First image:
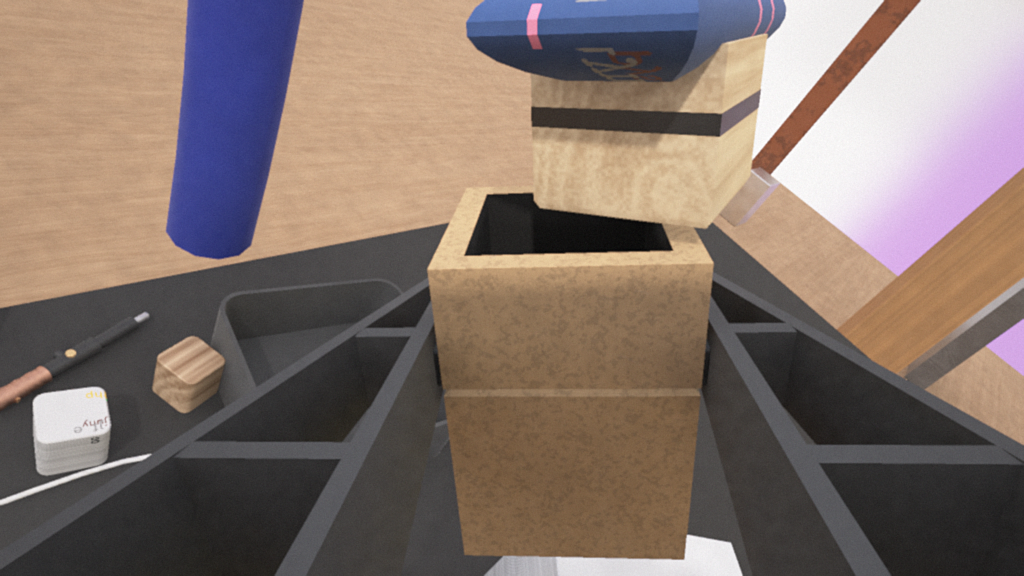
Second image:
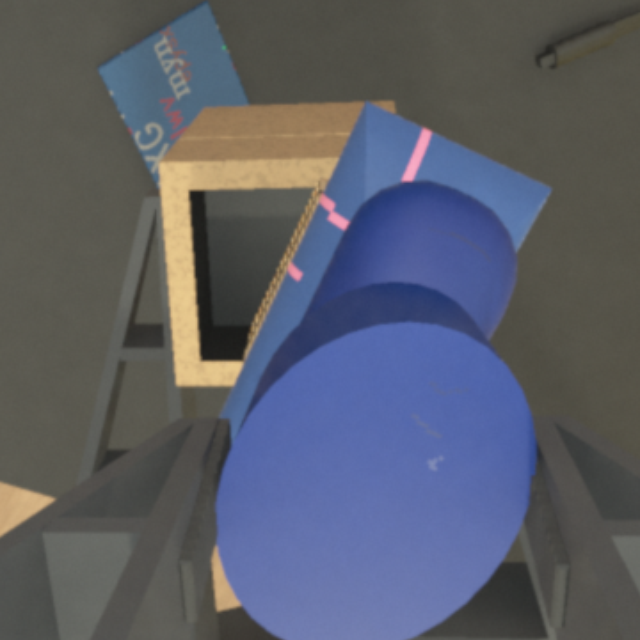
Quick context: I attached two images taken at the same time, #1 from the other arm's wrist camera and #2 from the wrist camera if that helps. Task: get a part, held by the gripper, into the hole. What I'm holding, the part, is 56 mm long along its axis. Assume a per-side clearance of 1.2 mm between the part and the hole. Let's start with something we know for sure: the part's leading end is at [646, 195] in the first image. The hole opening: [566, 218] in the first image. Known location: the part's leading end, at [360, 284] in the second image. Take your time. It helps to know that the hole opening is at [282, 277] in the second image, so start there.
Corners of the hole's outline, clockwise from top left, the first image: [486, 193], [647, 188], [673, 251], [463, 256]
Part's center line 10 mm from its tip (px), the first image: [650, 106]
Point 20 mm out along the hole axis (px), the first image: [563, 37]
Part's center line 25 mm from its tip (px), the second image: [363, 354]
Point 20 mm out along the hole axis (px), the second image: [270, 335]
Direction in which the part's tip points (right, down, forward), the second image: [0.09, -0.42, 0.90]
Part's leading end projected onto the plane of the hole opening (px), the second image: [360, 277]
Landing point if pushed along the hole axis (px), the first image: [645, 216]
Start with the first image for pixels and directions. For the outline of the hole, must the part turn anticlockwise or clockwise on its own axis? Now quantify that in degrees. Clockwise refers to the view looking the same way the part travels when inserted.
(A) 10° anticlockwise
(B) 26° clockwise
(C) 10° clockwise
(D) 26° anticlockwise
D
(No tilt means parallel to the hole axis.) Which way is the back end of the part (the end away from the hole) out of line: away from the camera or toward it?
Away from the camera
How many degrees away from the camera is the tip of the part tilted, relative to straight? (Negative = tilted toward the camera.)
-2°
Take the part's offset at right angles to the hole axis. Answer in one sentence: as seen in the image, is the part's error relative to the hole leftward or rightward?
Its error is rightward.
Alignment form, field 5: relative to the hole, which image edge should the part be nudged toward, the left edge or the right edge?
Left edge
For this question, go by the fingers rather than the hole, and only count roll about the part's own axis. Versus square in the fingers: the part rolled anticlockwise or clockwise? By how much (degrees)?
Clockwise, 26°
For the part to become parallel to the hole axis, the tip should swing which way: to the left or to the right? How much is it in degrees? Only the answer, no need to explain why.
Right, 1°
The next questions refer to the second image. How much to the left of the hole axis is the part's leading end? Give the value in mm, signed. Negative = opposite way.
-9.2
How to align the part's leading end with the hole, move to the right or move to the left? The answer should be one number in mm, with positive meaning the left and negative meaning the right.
9.2
